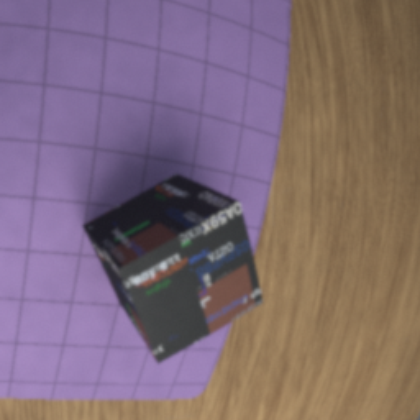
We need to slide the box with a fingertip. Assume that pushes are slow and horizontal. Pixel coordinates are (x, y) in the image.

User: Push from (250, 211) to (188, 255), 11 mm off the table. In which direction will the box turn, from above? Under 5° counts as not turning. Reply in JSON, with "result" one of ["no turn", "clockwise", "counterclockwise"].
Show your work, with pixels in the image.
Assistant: In the image, it goes mostly left.
The center of mass is at (171, 261). Projected to the push's height, it's at (155, 246).
The push's line passes below the center of mass.
Pushing left, below the center of mass, turns it clockwise.
Answer: {"result": "clockwise"}
